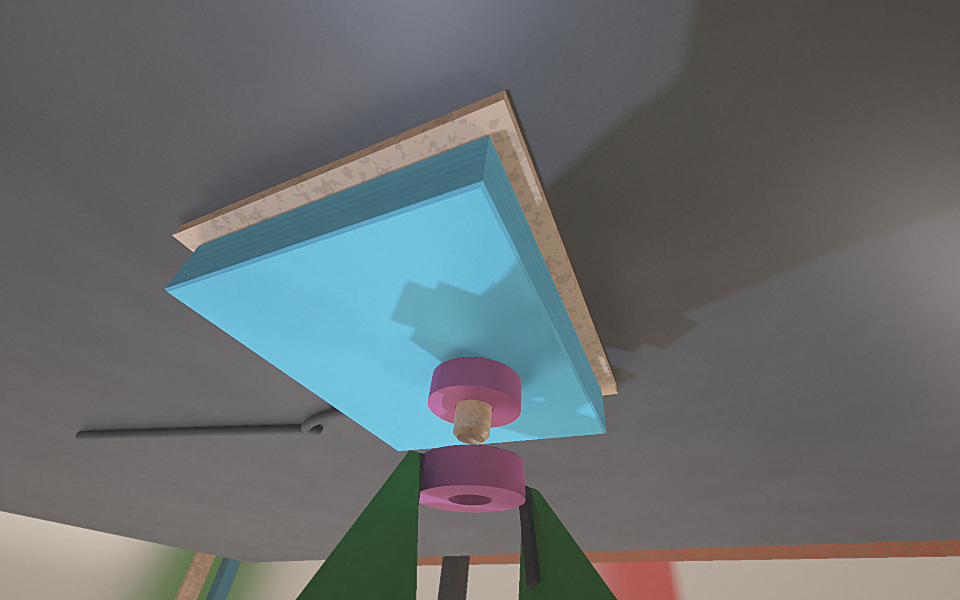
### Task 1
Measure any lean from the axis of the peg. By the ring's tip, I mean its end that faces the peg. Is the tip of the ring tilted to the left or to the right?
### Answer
The tip is tilted to the left.

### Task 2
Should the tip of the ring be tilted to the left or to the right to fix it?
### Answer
The tip should be tilted to the right.

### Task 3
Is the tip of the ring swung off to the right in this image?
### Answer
No.

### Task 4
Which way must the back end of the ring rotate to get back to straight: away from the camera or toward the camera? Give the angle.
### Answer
Toward the camera, 2°

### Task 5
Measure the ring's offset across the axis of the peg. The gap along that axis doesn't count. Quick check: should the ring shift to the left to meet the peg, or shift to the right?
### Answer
It should shift to the left.

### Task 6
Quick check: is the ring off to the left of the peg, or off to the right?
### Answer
It's off to the right.

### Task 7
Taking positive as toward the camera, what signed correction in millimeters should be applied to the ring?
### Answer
-2.6 mm

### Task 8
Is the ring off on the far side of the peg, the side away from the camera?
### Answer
No

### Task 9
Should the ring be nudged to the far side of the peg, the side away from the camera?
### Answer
Yes
